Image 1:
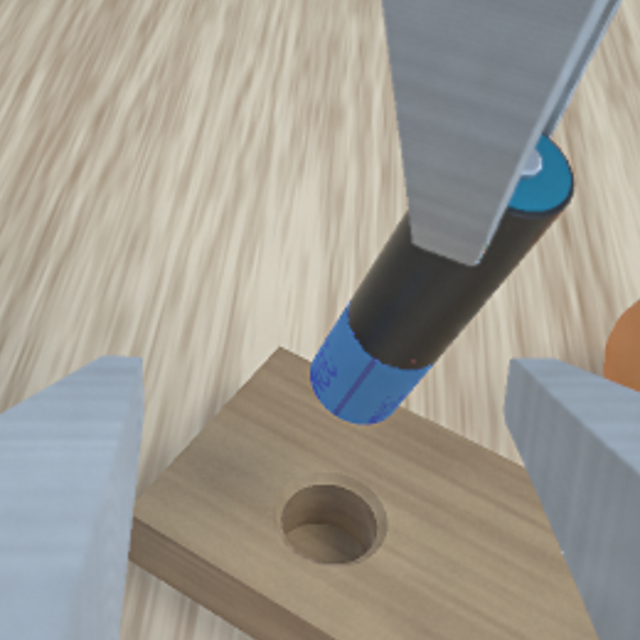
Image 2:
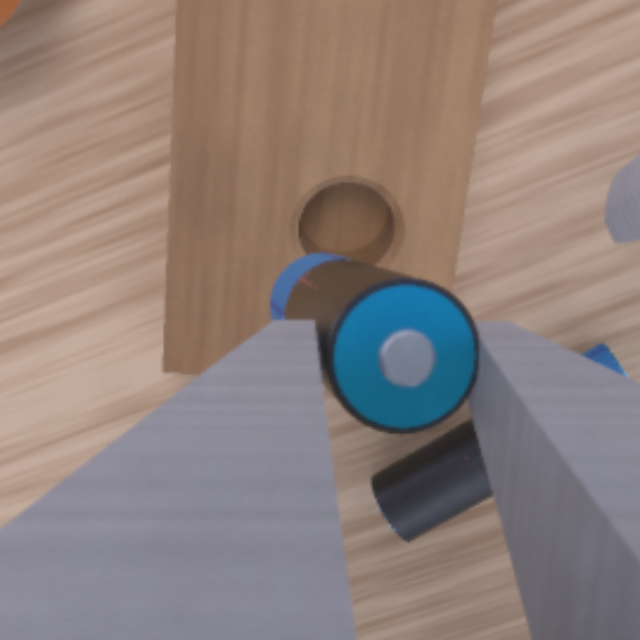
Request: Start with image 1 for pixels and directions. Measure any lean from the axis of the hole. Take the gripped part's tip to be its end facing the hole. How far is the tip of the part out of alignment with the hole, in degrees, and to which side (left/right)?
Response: 14 degrees, left
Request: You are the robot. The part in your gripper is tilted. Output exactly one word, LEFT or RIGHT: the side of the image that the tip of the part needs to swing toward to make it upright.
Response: RIGHT
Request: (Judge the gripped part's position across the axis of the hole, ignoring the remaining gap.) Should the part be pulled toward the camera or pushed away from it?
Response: pulled
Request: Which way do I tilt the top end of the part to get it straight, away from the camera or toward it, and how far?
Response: Away from the camera, 11 degrees
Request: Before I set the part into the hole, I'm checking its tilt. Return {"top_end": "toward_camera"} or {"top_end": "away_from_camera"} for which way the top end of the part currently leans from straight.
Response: {"top_end": "toward_camera"}
